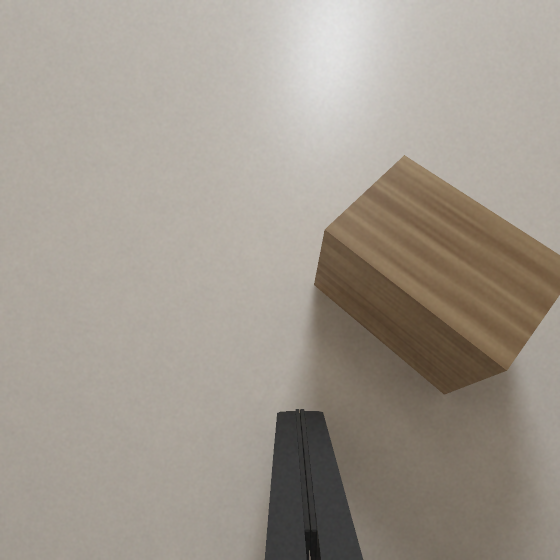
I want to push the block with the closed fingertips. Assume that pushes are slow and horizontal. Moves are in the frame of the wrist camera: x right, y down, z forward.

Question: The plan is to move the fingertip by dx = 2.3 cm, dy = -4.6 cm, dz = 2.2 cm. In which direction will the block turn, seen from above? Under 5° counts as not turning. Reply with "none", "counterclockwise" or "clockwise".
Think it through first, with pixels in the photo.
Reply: The push goes from (299, 420) to (359, 270).
In the photo, it goes mostly up.
The center of mass is at (424, 277). Projected to the push's height, it's at (414, 289).
The push's line passes left of the center of mass.
Pushing up, left of the center of mass, turns it clockwise.
Answer: clockwise
